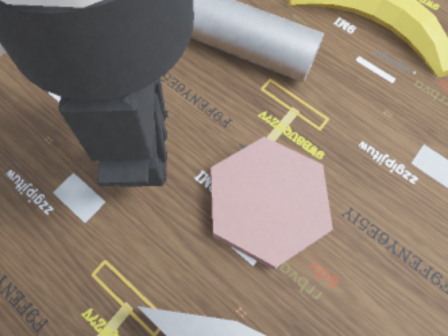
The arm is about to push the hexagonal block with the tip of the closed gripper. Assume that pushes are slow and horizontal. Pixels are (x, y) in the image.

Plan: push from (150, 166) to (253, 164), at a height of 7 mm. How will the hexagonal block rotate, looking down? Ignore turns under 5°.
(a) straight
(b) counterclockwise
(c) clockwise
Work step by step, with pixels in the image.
In the image, it goes mostly right.
The center of mass is at (268, 200).
The push's line passes above the center of mass.
Pushing right, above the center of mass, turns it clockwise.
Answer: c
